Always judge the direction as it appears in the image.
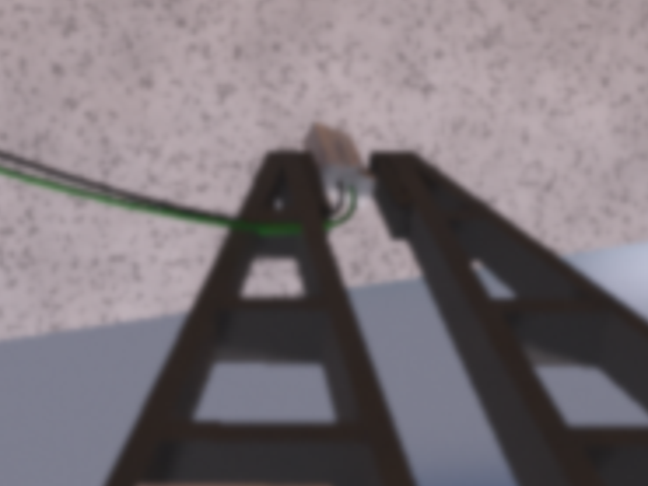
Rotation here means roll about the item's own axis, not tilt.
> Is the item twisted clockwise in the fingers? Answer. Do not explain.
Yes
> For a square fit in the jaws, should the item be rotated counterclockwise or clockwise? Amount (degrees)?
Counterclockwise, 22°
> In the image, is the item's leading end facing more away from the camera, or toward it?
Away
